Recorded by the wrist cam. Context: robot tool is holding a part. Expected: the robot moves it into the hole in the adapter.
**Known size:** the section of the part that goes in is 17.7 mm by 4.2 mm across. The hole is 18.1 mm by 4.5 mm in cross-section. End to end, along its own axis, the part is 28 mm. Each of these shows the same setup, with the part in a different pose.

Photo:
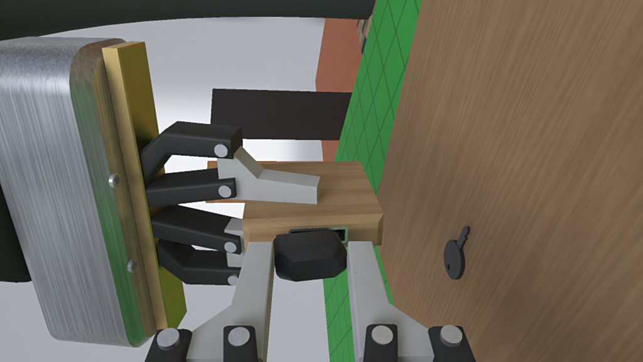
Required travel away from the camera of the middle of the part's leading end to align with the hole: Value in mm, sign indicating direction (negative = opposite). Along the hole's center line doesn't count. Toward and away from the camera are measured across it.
0.8

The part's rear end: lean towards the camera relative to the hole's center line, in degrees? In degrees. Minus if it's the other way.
13

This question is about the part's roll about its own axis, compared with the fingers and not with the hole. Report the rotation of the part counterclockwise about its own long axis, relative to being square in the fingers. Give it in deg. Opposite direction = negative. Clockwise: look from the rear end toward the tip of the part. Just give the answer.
3

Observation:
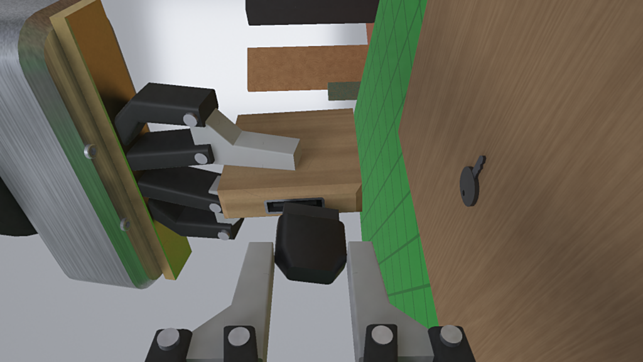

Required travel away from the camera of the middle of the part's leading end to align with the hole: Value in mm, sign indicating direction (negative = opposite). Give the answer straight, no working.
0.5

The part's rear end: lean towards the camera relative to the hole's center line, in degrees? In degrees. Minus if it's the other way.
2

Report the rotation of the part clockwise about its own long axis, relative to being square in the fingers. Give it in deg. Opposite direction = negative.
11
